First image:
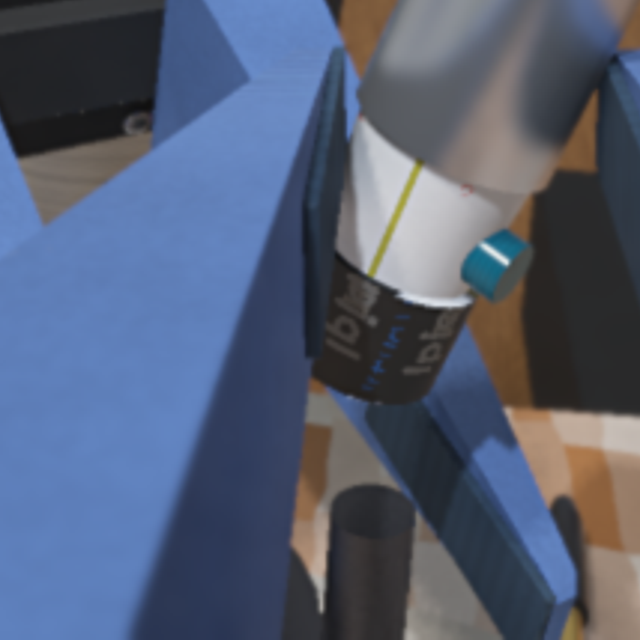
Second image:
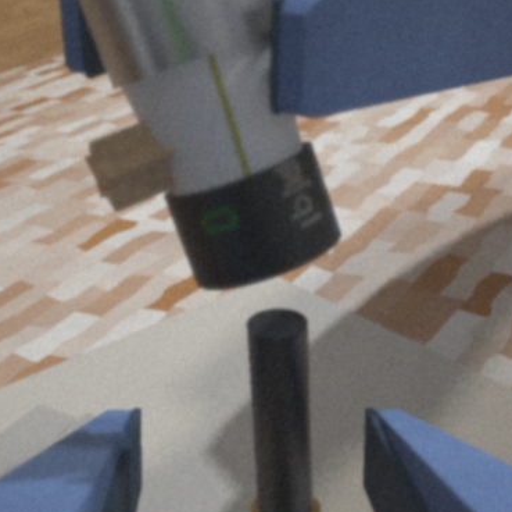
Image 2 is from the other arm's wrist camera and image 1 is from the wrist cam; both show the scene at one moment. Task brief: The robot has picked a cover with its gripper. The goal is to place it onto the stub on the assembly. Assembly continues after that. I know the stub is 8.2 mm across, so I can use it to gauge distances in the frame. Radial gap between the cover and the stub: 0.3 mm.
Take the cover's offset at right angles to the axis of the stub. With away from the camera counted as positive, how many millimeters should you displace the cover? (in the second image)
8.0 mm
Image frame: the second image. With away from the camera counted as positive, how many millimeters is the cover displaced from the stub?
-8.0 mm
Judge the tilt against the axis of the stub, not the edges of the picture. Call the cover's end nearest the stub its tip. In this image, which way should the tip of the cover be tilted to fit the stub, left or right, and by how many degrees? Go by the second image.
Left, 16 degrees
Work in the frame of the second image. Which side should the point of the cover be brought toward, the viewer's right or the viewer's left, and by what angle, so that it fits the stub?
The viewer's left, 16°
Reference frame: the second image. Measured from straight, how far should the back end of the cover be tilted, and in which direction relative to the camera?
11°, toward the camera
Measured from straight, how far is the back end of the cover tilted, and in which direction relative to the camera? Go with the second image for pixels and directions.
11°, away from the camera
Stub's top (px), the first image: (372, 510)
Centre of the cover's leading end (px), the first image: (349, 344)
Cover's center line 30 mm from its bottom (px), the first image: (477, 83)
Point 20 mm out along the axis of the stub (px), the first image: (388, 319)
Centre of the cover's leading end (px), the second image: (269, 259)
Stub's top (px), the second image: (277, 322)
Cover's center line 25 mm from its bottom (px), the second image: (196, 53)
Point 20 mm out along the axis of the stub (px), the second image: (270, 180)
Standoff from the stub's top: 13.0 mm
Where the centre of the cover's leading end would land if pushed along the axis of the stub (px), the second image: (273, 354)
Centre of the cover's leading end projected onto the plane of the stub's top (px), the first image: (340, 462)
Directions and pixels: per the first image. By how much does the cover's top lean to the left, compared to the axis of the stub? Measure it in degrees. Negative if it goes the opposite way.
-20
